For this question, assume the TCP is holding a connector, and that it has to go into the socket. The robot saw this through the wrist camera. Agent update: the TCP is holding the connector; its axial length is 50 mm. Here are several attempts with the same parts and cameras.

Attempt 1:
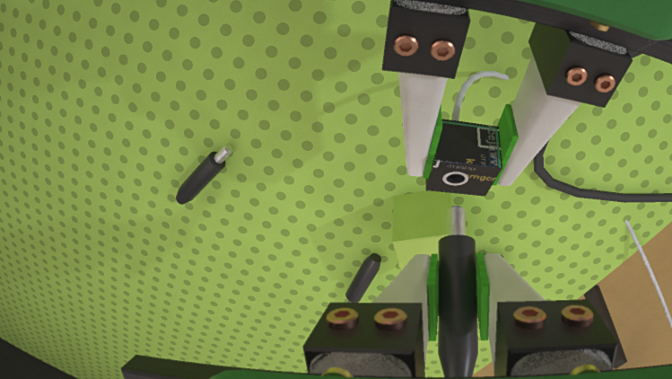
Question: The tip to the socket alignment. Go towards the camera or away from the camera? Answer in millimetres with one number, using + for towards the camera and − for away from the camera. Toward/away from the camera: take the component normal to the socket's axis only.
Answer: 0.0

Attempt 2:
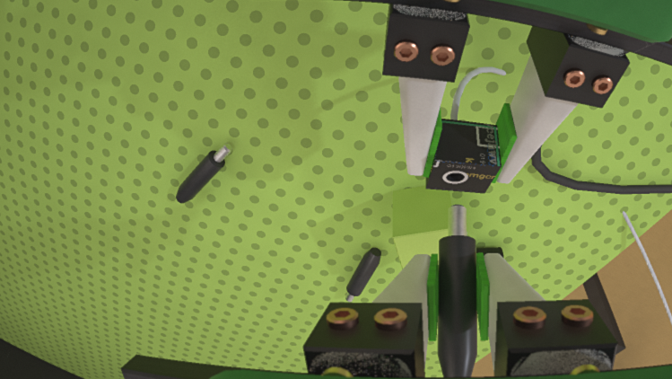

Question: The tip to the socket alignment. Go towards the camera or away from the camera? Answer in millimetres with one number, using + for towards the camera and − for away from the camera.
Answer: -3.0

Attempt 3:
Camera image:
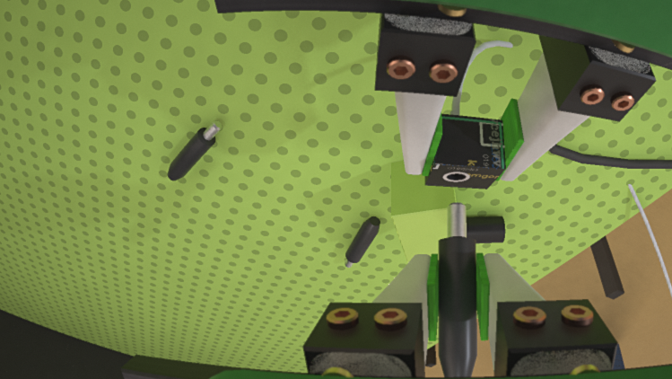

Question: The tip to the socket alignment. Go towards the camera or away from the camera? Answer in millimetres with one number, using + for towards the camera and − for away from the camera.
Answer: -0.1

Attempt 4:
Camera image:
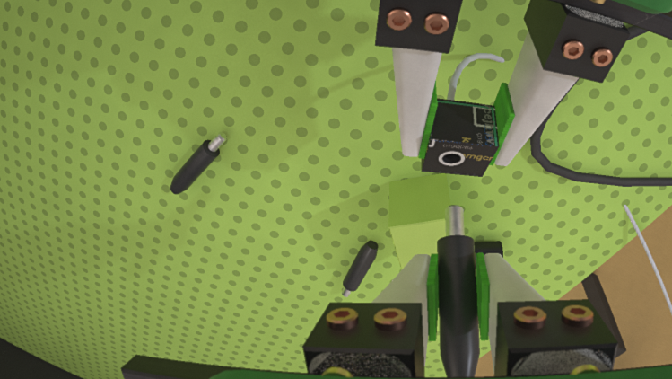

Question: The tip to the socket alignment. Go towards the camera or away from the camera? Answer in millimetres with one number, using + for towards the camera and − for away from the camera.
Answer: 3.8

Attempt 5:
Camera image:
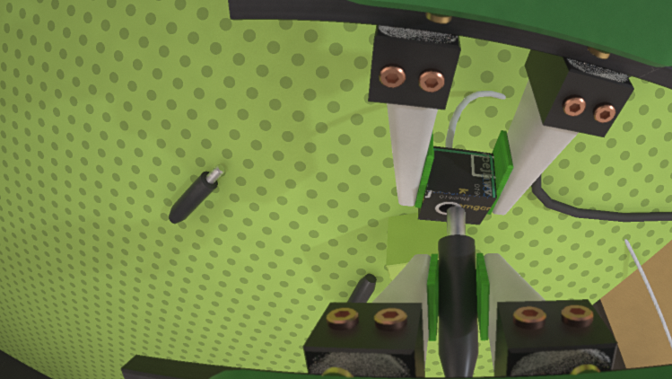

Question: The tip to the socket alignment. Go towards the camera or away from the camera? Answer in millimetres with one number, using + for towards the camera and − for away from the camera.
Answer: 0.0

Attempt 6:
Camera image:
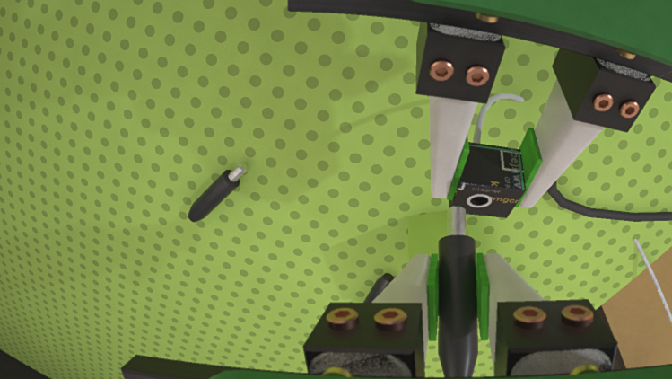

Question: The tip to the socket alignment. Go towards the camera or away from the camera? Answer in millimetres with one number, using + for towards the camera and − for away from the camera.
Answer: -5.0

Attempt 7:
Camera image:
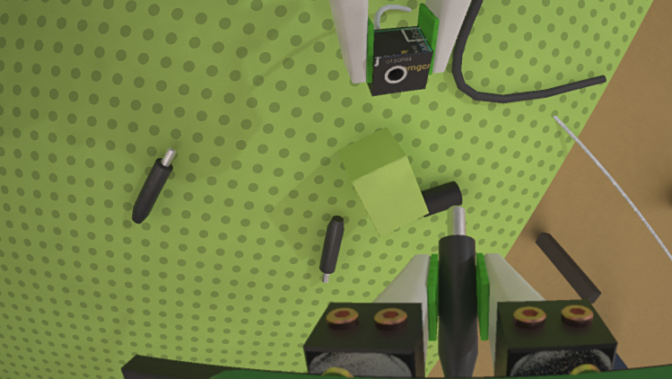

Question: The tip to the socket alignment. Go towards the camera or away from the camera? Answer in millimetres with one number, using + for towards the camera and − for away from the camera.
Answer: 9.1

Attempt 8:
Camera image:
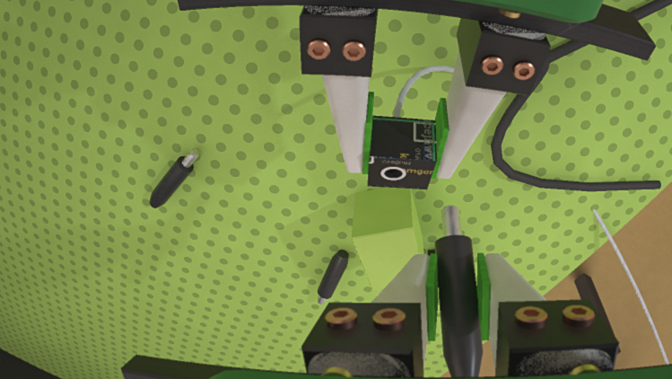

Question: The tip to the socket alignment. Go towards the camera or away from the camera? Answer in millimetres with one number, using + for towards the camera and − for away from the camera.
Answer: -2.5
